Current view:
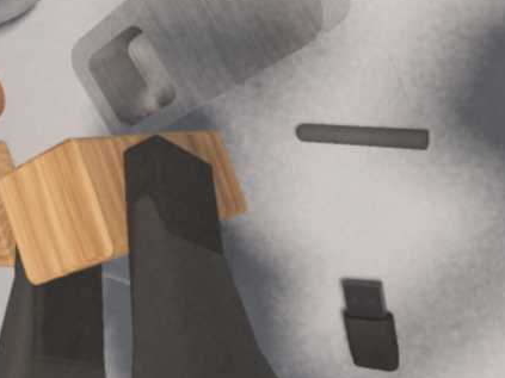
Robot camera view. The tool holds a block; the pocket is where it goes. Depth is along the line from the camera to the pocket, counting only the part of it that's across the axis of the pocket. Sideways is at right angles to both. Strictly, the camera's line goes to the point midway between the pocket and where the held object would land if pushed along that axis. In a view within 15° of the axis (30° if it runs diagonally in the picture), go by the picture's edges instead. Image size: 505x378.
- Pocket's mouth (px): (130, 78)
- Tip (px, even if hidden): (199, 183)
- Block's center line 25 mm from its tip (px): (144, 195)
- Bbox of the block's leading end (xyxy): [155, 132, 247, 232]
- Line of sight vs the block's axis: 30°
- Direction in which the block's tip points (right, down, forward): [0.57, -0.07, 0.82]
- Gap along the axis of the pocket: 3.2 cm
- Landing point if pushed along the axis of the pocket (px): (251, 141)
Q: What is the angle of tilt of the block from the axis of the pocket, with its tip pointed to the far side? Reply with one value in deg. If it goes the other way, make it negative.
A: 8
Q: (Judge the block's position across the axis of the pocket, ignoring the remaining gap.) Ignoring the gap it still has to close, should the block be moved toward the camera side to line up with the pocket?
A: No
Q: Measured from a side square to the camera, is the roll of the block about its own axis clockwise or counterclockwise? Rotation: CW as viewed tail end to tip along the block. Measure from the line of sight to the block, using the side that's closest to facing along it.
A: Counterclockwise
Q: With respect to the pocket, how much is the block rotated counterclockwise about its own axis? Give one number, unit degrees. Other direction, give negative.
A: -2
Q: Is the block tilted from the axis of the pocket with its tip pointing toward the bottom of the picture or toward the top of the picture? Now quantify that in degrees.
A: Down, 15°
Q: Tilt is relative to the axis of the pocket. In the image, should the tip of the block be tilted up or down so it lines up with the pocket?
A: up
